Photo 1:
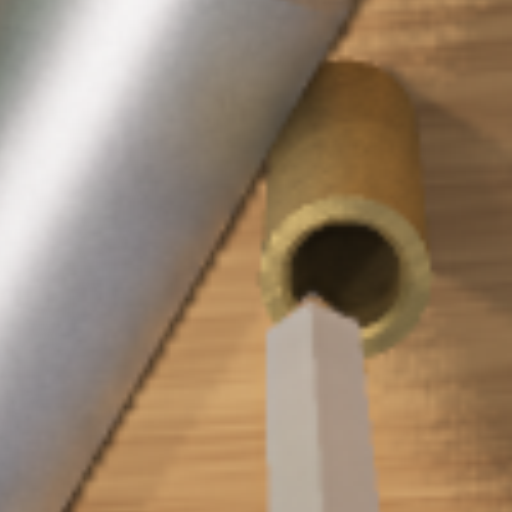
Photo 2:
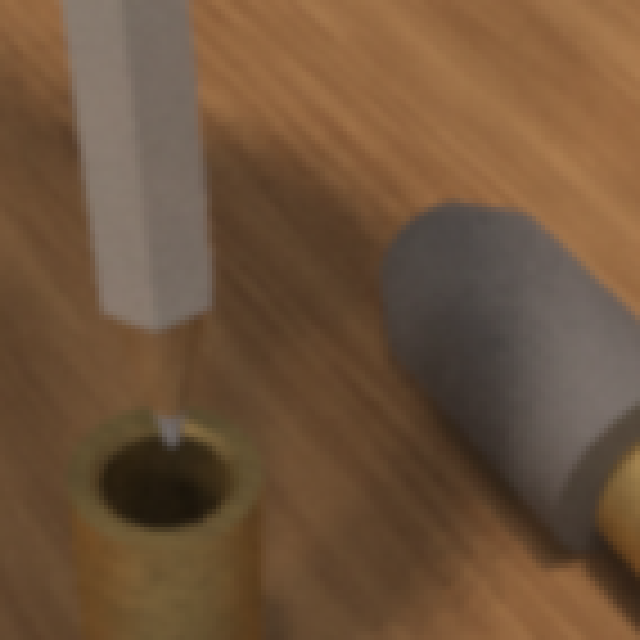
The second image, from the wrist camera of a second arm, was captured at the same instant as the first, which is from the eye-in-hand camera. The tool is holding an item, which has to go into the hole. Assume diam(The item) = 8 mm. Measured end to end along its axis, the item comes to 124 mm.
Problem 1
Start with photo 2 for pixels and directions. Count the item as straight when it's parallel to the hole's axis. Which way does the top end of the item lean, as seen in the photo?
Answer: Left

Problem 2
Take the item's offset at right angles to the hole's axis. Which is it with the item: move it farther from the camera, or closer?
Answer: Move it farther from the camera, 2.6 mm.

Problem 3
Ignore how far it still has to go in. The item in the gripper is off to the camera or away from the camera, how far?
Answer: To the camera, 2.6 mm.

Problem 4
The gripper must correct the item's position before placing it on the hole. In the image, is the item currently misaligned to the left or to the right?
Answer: To the right

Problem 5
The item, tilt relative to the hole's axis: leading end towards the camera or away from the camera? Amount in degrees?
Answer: 1° towards
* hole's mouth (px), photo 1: x=345, y=279
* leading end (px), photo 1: x=312, y=299
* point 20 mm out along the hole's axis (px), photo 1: x=345, y=365
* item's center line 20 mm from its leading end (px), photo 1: x=316, y=380
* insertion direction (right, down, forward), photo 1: [0.02, -0.42, 0.91]
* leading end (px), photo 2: x=173, y=441
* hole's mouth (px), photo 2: x=164, y=473
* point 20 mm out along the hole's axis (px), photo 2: x=153, y=256
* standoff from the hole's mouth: 5.8 mm
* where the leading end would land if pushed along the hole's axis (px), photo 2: x=176, y=500
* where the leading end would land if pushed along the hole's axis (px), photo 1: x=312, y=275
